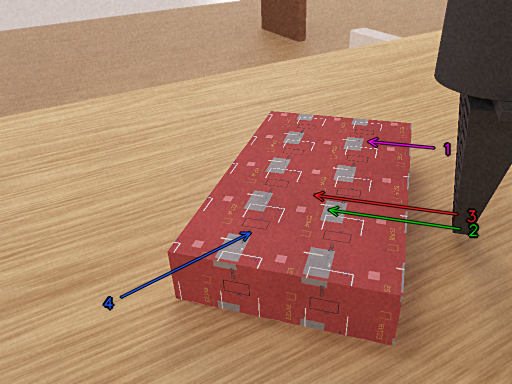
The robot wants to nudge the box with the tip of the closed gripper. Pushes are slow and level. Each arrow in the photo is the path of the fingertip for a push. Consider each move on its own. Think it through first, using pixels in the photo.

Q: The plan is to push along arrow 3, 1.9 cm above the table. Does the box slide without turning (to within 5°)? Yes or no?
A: Center of mass: (314, 195)
Path: (457, 214) to (315, 195)
The line of the push goes through the center of mass.
That leaves almost no lever to turn it.
Answer: Yes

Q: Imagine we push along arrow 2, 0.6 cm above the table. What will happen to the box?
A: Center of mass: (314, 195)
Path: (460, 228) to (329, 210)
Looking along the push, its line passes 0.1 cm right of the center of mass.
That leaves almost no lever to turn it.
Answer: It slides along with almost no turn.
